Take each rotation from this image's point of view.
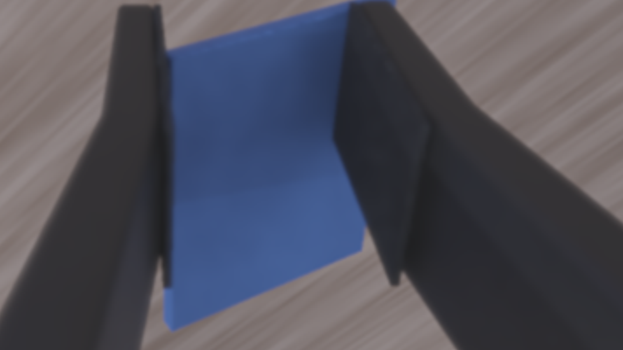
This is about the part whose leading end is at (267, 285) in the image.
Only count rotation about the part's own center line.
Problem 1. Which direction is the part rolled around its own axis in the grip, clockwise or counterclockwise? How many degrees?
27 degrees counterclockwise
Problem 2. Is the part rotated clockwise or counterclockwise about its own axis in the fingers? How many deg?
27 degrees counterclockwise
